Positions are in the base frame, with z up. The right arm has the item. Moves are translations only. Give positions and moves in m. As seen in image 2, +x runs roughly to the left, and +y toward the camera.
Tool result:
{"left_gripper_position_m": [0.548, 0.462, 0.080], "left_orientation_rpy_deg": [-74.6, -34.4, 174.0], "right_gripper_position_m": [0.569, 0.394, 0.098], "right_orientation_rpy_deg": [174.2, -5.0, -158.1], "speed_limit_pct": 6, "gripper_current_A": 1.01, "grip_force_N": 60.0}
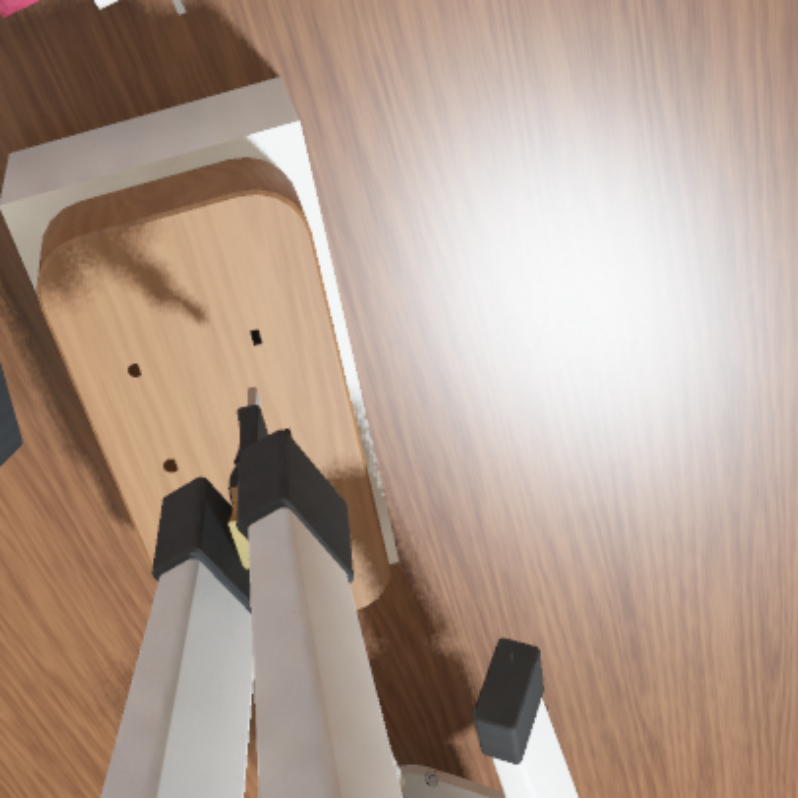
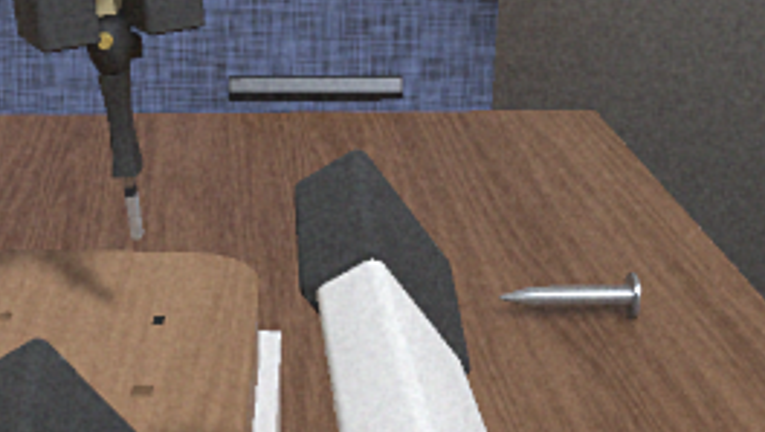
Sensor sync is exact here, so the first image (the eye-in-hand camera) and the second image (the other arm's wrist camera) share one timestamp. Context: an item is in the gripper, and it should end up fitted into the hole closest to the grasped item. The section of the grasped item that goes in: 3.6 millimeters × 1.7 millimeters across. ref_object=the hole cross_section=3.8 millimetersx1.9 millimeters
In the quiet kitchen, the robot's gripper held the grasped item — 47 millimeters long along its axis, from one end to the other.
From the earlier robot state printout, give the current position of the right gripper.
[0.569, 0.394, 0.098]
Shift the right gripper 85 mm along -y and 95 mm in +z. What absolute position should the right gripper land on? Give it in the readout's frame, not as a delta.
[0.569, 0.309, 0.193]
